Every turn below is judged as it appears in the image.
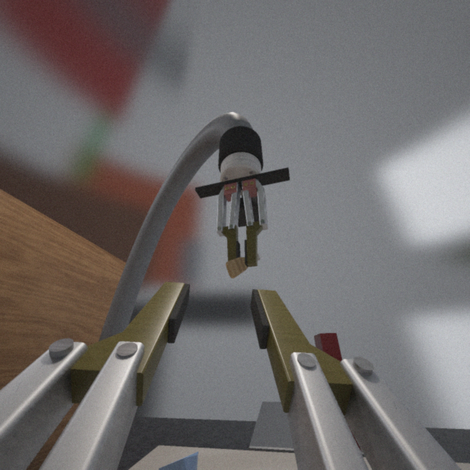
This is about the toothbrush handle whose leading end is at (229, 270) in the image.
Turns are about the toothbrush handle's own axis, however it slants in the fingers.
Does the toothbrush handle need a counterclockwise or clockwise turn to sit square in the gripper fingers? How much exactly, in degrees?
clockwise, 13 deg
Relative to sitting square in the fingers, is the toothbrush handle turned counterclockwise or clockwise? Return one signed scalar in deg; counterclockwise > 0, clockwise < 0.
13
